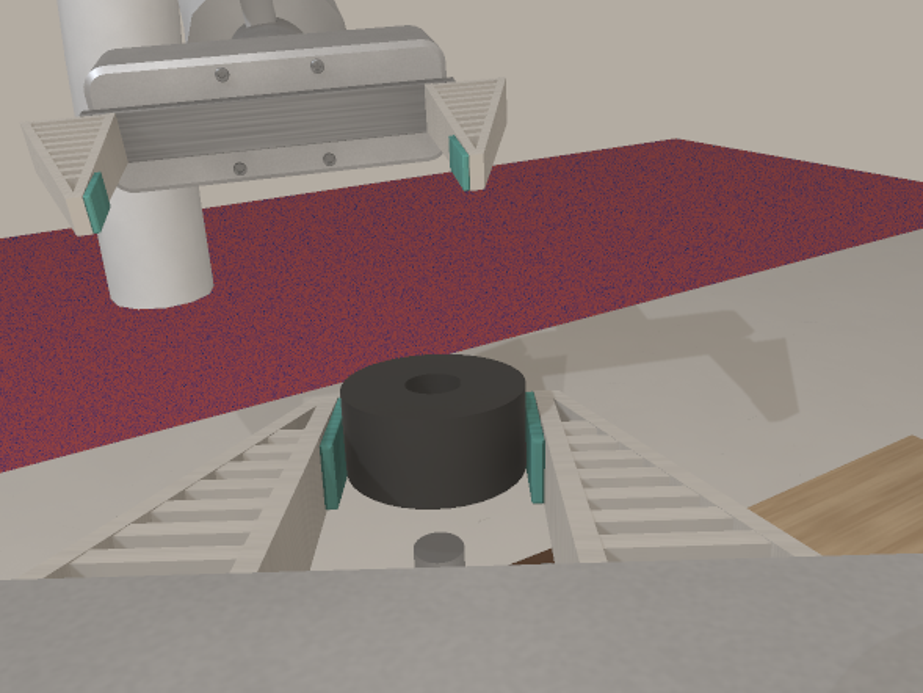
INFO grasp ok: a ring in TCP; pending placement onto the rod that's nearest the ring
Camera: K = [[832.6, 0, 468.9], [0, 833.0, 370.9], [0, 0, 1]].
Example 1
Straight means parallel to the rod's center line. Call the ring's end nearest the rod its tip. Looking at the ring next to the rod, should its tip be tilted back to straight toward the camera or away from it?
Its tip should be tilted back away from the camera.
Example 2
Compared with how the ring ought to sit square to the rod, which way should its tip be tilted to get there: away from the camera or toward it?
Away from the camera
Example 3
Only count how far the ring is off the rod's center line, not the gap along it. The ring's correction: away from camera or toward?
Toward the camera.
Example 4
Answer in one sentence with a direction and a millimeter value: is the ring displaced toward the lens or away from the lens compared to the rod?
It is displaced 3.8 mm away from the lens.
